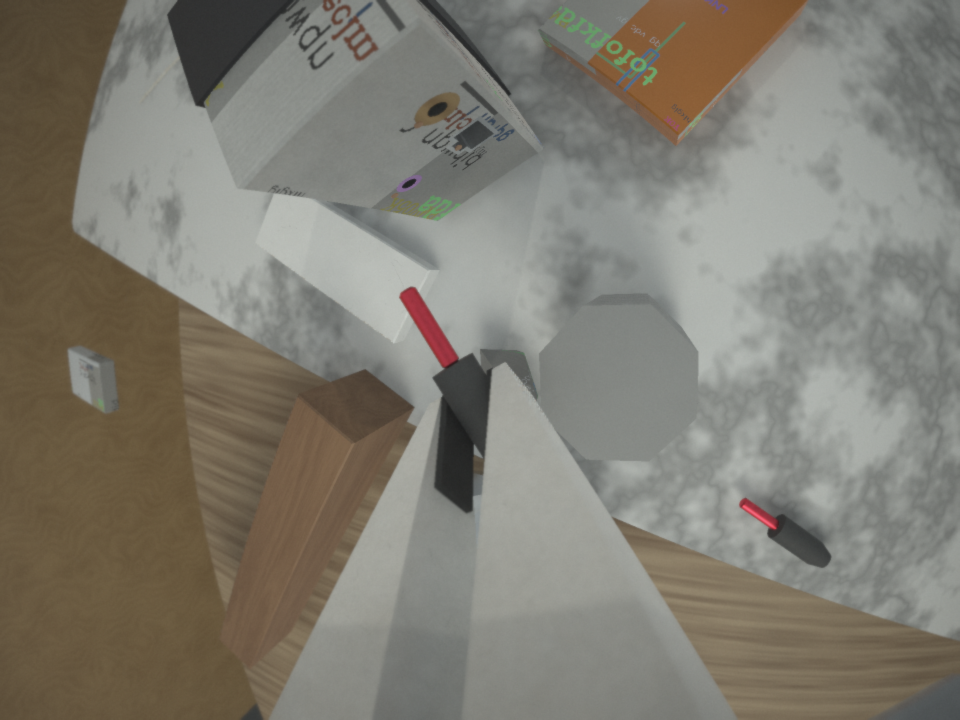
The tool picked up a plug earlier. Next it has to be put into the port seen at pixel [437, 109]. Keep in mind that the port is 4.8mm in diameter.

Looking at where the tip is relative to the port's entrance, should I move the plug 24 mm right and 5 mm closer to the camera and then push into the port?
Not yet. Tilt the plug's tail end 5° closer to the camera, pivoting on its tip. Then make that move, and guide it straight in.

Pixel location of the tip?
(405, 290)

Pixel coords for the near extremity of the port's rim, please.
(435, 103)

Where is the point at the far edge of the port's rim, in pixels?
(439, 114)

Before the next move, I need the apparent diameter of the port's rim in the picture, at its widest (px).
23 px

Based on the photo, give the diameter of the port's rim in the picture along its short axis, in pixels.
11 px

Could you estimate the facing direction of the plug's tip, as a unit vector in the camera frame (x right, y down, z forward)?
[-0.52, -0.85, -0.08]

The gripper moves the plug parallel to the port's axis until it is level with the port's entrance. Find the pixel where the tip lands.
(344, 177)

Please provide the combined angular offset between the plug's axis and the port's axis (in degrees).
5°
